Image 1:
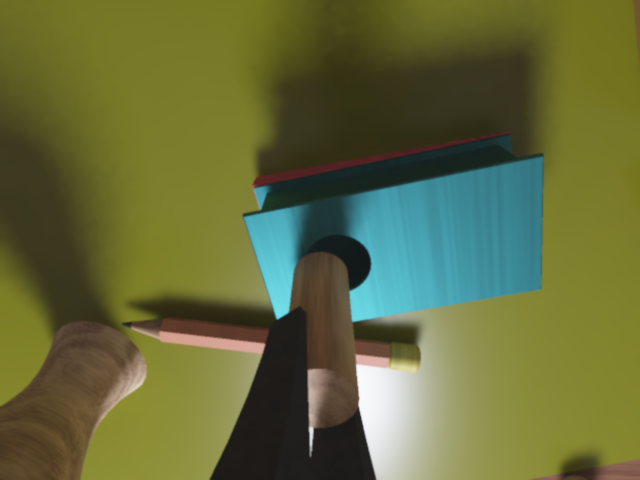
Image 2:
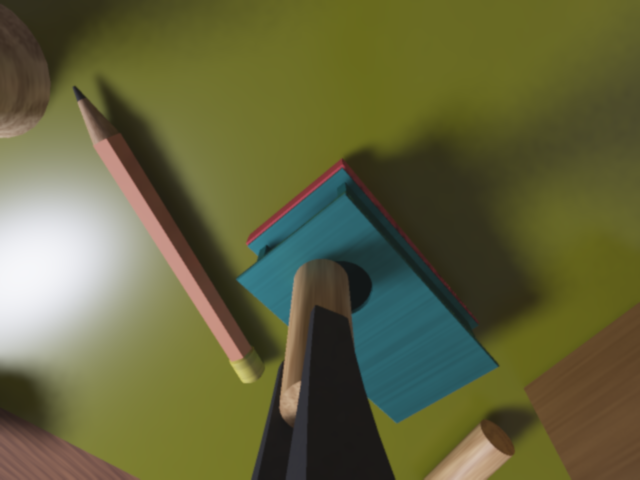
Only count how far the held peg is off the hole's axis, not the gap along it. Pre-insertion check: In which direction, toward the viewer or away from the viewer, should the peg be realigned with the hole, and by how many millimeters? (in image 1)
Toward the viewer, 3 mm

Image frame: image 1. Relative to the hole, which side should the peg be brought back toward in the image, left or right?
Right

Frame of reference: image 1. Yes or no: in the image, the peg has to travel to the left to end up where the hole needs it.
No
